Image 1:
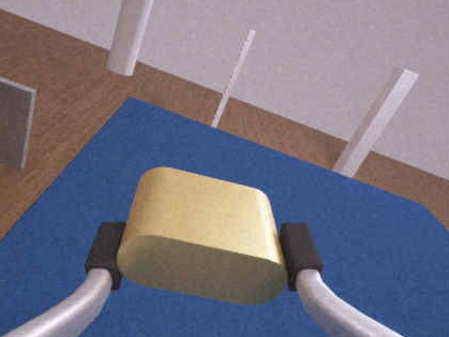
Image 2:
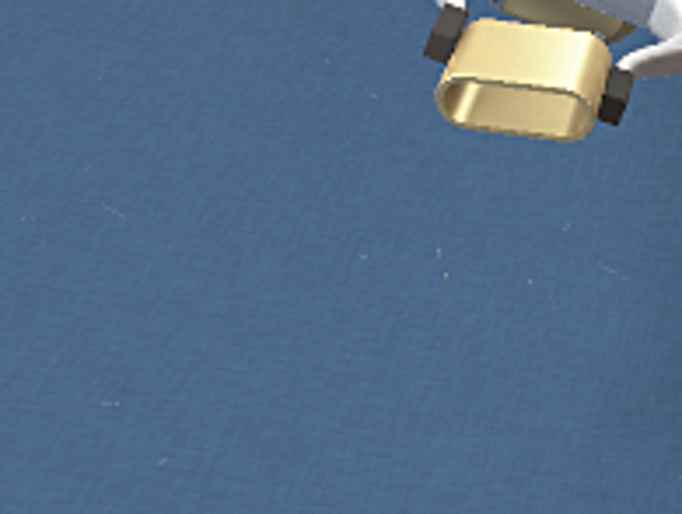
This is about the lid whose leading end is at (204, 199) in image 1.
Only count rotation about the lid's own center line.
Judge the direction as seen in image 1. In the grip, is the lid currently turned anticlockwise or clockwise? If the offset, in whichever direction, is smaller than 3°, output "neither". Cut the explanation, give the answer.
Clockwise
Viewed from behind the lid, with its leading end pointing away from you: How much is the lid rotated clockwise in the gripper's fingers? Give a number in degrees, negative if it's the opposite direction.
15.9
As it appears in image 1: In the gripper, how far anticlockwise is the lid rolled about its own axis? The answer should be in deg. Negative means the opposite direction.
-15.9
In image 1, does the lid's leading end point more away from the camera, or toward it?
Away
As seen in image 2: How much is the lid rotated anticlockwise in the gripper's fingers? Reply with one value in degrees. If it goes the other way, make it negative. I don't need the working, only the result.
15.9
